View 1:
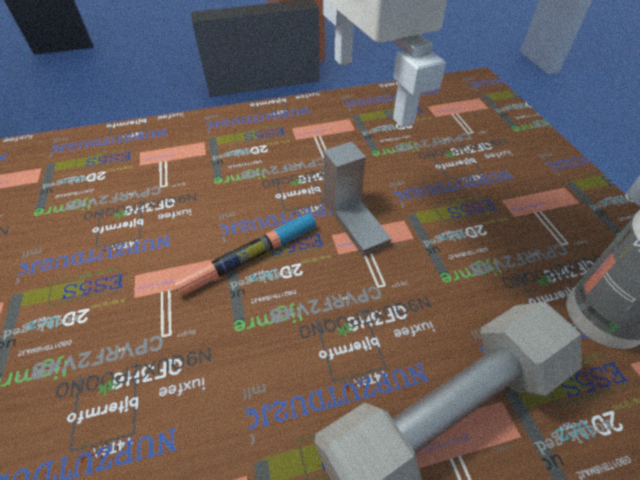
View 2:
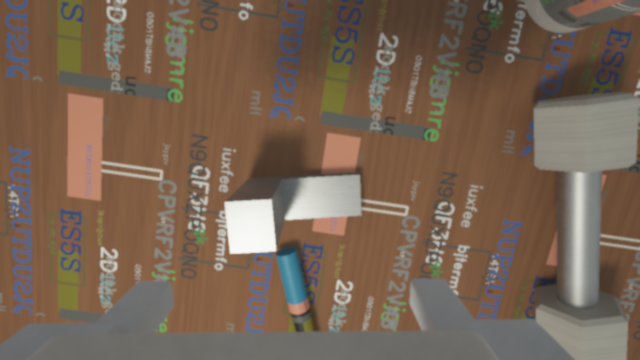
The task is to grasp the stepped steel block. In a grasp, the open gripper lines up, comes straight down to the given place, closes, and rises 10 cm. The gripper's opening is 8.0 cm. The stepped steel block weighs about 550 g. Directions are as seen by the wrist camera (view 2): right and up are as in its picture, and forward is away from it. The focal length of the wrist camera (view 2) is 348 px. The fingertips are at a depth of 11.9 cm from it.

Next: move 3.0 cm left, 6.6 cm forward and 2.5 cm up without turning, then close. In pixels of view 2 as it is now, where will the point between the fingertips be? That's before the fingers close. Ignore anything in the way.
[244, 204]

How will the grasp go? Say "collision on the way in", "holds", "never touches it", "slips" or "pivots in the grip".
never touches it
